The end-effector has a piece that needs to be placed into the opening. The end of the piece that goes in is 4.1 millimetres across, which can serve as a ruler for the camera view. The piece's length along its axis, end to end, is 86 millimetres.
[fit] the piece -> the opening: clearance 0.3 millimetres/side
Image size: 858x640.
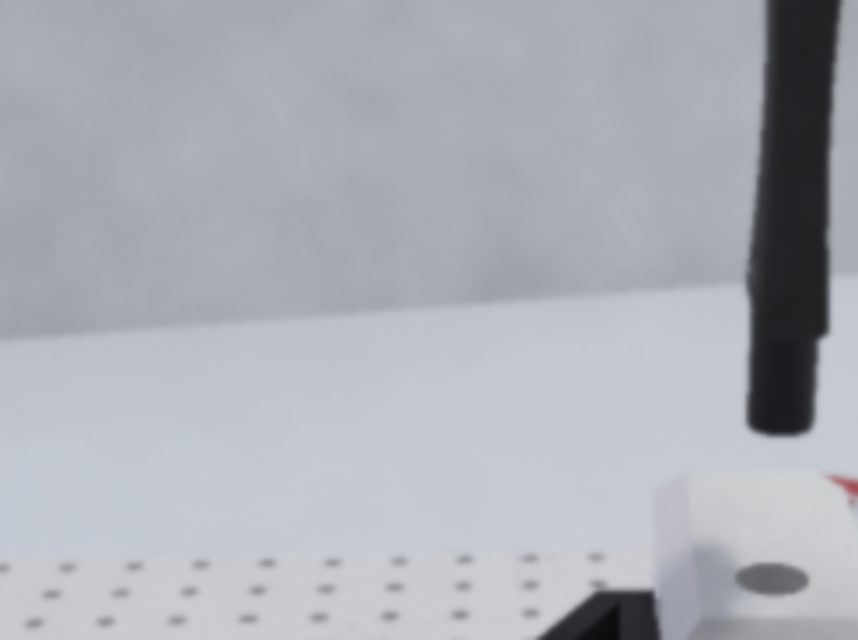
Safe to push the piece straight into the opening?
Yes. It's lined up and straight, so push it straight in.
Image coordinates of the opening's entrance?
(772, 579)
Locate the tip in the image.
(780, 425)
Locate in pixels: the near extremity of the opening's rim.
(771, 595)
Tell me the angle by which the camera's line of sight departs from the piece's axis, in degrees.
68
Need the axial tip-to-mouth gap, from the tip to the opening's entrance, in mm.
10.1
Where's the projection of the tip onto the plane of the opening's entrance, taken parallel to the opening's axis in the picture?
(772, 579)
